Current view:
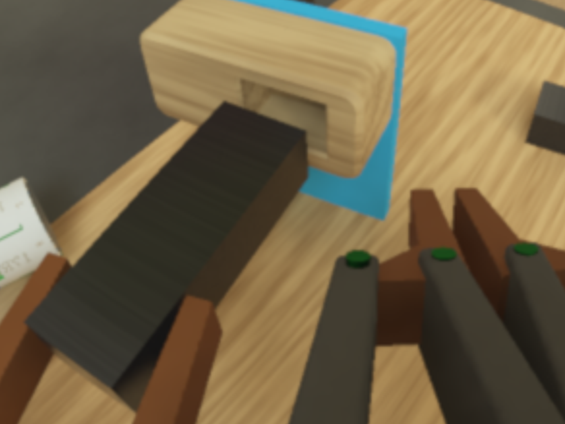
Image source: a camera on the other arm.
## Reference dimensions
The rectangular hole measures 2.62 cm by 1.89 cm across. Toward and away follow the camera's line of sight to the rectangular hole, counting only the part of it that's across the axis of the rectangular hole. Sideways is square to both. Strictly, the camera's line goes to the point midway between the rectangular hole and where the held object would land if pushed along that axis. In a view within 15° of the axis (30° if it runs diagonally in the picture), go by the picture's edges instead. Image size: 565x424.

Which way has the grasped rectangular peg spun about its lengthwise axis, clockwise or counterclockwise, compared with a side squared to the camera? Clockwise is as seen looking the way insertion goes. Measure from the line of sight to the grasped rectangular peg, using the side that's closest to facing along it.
counterclockwise

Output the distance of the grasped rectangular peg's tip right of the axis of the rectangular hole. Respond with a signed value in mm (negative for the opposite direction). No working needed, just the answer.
0

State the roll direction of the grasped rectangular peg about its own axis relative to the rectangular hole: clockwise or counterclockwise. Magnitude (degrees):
0°

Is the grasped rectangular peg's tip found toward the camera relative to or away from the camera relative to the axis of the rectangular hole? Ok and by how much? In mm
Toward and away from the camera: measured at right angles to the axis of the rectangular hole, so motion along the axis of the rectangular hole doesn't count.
0 mm
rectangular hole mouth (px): (281, 118)
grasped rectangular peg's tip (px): (266, 139)
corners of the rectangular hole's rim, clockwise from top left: (237, 79), (323, 106), (325, 155), (245, 128)
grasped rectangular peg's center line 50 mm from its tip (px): (151, 281)
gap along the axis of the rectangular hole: 9 mm
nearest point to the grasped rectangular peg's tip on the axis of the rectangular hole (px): (266, 139)
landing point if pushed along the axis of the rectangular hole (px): (282, 118)
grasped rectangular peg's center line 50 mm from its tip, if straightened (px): (158, 285)
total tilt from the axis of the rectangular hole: 2°
